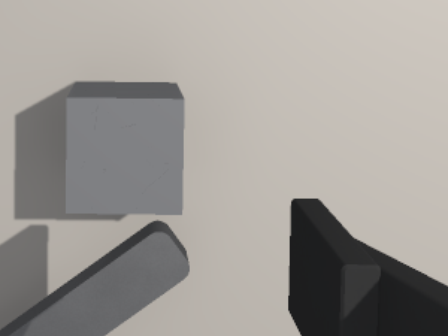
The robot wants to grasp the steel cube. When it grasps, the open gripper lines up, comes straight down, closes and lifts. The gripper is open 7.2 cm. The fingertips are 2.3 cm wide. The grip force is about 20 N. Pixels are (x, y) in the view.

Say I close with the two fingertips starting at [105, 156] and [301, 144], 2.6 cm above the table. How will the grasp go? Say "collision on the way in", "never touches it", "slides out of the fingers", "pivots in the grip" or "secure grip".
collision on the way in
